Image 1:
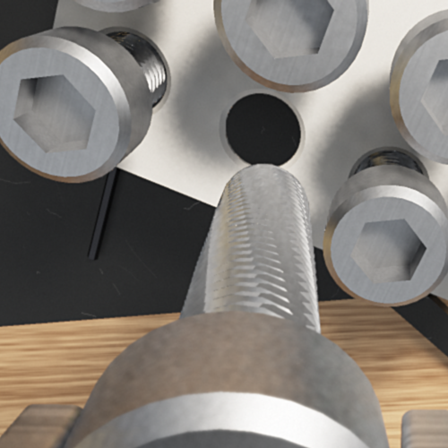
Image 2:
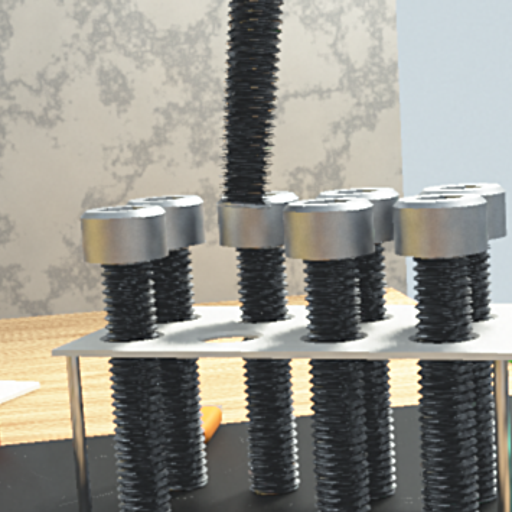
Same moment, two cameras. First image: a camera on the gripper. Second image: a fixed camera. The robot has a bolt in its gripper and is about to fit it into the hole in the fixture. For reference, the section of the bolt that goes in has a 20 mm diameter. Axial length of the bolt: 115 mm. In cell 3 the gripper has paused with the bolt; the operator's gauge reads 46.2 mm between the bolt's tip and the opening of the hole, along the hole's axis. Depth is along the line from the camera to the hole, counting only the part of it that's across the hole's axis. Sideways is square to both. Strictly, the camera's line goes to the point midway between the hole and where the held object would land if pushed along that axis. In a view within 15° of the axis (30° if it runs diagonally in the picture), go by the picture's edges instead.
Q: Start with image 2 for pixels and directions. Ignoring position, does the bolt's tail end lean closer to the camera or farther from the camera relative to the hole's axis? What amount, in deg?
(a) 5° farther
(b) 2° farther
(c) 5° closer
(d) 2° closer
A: a
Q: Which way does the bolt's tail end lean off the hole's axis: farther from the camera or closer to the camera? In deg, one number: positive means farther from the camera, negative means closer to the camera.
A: 5
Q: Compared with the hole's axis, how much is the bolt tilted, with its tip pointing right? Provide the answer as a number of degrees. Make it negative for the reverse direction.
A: -7
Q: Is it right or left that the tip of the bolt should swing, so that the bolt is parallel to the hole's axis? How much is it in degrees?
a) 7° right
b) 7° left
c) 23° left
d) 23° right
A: a
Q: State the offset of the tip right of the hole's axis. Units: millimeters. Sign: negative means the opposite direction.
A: 8
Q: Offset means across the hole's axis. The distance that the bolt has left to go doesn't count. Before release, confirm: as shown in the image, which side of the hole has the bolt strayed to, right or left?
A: Right
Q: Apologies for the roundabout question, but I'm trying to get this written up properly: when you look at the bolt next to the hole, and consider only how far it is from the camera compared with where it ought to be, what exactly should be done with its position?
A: Move it farther from the camera
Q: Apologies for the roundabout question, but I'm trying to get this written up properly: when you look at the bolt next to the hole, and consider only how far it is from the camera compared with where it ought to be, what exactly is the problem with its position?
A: It's too close to the camera
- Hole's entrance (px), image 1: (262, 133)
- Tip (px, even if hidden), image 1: (265, 205)
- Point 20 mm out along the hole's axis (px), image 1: (250, 153)
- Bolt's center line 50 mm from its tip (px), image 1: (256, 284)
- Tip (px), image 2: (243, 207)
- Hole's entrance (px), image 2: (230, 336)
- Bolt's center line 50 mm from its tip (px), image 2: (252, 62)
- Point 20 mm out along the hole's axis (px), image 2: (226, 281)
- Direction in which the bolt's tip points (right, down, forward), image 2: [-0.06, 0.99, 0.09]
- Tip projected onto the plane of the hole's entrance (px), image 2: (251, 337)
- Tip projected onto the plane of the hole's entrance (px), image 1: (289, 150)
